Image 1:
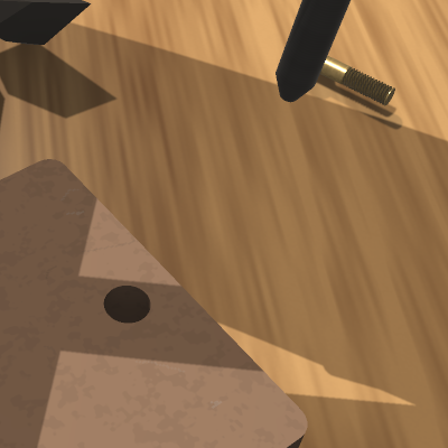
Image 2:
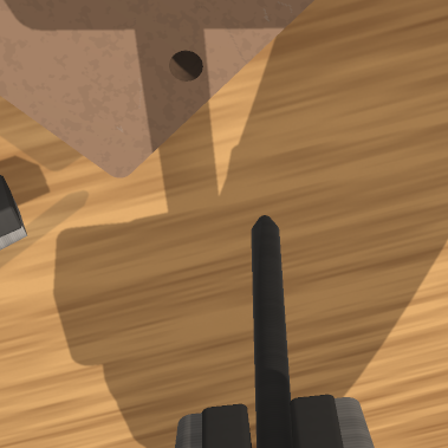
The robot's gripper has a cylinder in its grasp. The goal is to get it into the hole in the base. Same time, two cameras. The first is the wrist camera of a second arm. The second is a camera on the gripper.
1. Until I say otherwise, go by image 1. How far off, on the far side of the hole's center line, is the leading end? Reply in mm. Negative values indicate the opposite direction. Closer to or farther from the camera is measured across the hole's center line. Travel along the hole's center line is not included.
16.7
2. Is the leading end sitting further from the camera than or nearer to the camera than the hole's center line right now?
Further
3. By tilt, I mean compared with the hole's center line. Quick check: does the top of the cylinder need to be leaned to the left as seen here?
Yes.
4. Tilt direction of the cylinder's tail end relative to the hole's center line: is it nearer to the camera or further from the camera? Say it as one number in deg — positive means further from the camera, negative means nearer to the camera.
-2
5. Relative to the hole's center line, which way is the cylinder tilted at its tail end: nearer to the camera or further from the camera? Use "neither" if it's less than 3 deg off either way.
neither
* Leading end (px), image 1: x=288, y=95
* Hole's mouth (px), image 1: x=127, y=304
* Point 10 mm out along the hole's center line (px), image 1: x=130, y=266
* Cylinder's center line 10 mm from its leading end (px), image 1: x=309, y=41
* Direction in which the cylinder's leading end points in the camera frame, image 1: [-0.13, 0.55, 0.83]
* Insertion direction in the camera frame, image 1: [-0.03, 0.60, 0.80]
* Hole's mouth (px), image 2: x=186, y=66
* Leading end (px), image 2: x=264, y=220
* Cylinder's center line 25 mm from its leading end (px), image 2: x=268, y=310
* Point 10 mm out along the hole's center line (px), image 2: x=185, y=85
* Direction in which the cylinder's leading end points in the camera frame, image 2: [-0.04, -0.62, 0.79]
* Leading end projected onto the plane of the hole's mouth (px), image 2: x=254, y=137
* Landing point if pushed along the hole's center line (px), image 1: x=250, y=248
